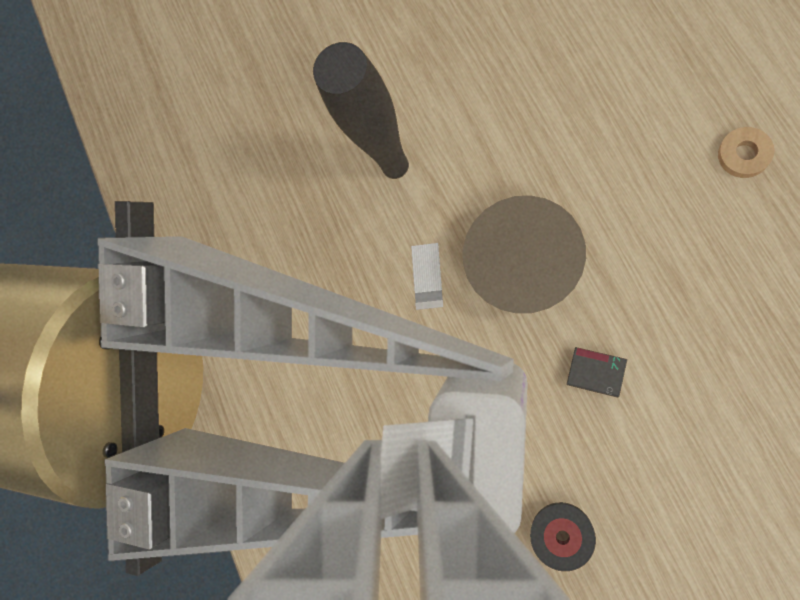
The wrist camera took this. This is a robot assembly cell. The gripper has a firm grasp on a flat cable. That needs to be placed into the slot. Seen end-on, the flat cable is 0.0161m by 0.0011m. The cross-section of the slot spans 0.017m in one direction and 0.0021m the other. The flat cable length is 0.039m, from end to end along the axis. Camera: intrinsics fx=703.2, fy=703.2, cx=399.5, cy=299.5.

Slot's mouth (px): (469, 452)
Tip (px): (468, 454)
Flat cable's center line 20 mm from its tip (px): (428, 462)
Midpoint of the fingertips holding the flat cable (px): (399, 468)
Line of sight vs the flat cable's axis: 23°
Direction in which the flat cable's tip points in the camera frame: [0.47, 0.11, 0.87]
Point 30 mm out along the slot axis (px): (453, 505)
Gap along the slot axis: 2 mm
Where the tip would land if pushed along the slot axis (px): (468, 452)
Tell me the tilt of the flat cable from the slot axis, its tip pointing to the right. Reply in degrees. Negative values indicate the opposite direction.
20
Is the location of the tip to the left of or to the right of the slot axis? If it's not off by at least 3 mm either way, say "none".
none
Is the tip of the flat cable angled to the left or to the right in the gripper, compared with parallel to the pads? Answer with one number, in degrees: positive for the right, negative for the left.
28
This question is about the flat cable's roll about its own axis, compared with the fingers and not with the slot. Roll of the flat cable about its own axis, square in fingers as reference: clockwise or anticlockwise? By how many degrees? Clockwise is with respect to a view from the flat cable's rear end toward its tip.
5° clockwise
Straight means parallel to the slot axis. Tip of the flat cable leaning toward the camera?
No
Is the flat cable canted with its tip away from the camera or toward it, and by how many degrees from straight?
Tip away from the camera, 8°
